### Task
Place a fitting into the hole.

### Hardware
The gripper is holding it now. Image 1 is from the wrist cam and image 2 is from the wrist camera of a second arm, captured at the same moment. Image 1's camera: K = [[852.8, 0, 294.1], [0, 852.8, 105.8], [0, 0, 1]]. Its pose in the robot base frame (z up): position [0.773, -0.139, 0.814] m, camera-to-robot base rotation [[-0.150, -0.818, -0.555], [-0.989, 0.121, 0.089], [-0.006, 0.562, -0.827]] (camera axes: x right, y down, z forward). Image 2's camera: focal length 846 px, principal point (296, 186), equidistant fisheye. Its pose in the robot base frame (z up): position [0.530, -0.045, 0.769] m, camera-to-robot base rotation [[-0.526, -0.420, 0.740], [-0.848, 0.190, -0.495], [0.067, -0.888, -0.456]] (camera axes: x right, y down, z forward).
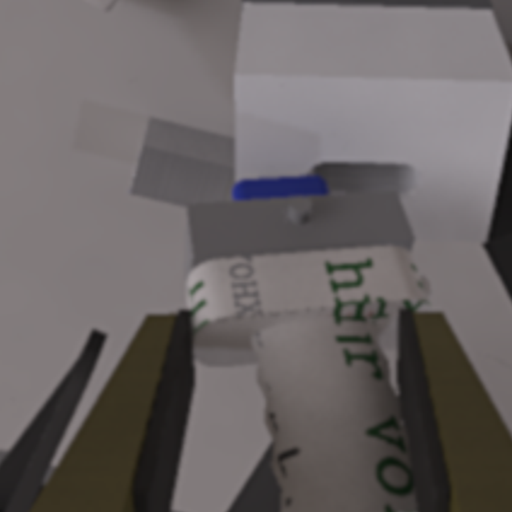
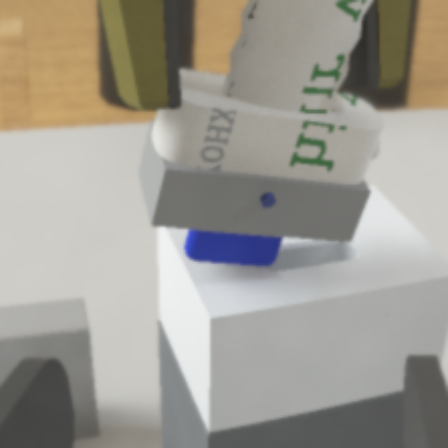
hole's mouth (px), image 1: (364, 180)
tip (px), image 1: (278, 185)
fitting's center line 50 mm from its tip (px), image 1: (331, 400)
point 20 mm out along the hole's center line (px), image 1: (370, 246)
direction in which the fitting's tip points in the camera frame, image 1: [-0.19, -0.64, 0.74]
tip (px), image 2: (229, 256)
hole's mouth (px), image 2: (308, 253)
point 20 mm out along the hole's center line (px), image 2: (315, 170)
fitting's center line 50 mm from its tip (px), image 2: (298, 35)
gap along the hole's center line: 2 mm
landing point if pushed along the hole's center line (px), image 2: (229, 265)
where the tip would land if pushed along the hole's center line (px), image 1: (279, 179)
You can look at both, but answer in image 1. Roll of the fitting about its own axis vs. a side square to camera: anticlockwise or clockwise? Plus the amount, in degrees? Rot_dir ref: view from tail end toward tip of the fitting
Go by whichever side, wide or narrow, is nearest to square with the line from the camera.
clockwise, 15°
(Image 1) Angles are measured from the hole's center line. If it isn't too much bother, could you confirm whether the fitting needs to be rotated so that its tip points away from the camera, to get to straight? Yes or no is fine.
Yes
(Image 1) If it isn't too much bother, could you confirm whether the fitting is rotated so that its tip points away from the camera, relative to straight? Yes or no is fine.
No
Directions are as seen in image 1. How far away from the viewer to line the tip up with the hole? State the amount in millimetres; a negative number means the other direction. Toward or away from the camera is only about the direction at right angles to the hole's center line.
1
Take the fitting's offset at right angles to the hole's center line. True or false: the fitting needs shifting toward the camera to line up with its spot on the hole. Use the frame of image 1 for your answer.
False
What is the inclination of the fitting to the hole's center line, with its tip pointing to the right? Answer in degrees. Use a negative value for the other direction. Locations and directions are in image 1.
-11
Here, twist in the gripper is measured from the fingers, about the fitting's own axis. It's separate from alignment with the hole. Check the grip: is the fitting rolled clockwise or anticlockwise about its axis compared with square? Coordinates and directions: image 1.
clockwise
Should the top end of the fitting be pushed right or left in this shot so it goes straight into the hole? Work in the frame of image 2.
Left.
